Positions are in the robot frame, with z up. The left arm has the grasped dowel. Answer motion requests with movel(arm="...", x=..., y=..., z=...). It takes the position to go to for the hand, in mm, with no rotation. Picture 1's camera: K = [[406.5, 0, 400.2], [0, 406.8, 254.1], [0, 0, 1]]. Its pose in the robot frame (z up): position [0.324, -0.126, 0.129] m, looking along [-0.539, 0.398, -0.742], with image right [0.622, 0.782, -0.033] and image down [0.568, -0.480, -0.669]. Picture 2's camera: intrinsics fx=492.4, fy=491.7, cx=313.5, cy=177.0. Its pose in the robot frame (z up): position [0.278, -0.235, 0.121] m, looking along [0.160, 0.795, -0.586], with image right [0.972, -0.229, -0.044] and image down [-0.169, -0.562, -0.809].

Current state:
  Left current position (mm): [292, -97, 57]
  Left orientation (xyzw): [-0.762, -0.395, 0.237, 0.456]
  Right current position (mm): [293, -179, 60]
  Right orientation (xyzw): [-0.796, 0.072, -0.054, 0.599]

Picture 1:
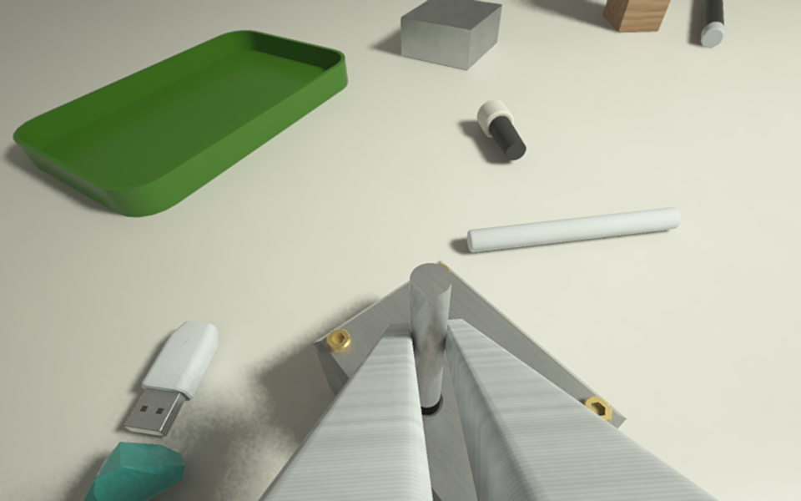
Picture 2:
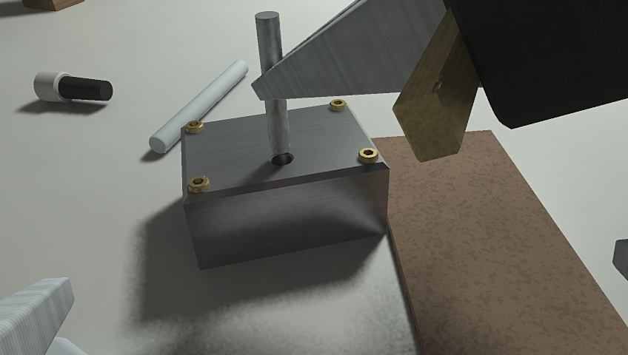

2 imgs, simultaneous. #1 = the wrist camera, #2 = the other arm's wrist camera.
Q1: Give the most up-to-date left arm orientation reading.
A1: [-0.762, -0.395, 0.237, 0.456]
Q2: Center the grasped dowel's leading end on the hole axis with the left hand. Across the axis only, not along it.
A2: movel(arm="left", x=292, y=-97, z=57)
